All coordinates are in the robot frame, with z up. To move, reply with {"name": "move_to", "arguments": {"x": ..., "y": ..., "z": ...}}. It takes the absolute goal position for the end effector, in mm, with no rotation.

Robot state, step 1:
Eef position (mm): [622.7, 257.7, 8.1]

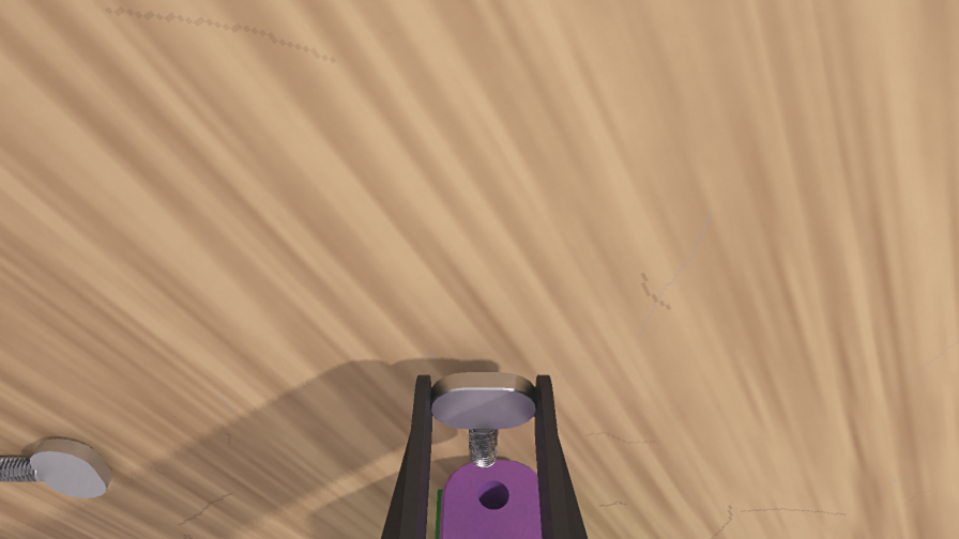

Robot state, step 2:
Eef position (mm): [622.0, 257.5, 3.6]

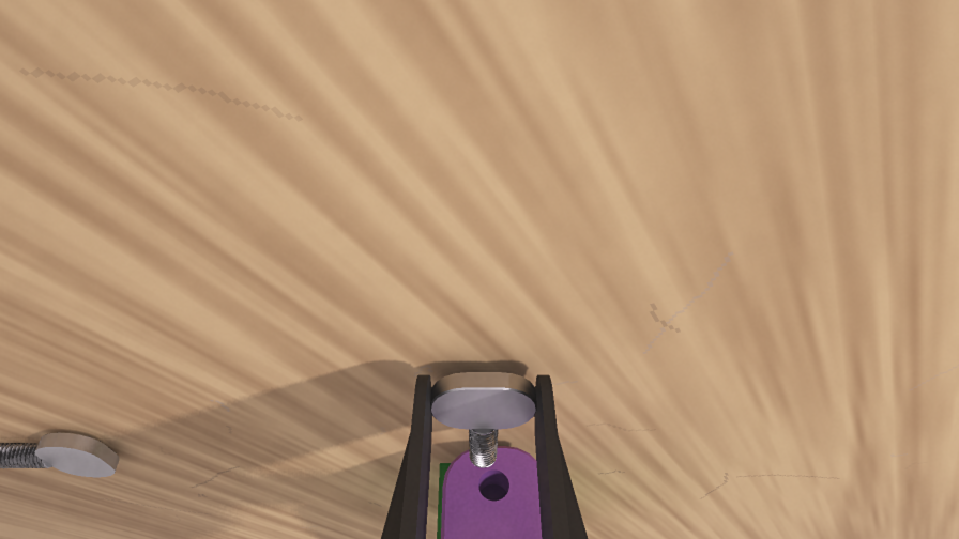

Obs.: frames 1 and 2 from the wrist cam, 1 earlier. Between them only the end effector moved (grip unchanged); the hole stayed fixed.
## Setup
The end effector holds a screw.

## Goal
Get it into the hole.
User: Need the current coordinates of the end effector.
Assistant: [622.0, 257.5, 3.6]
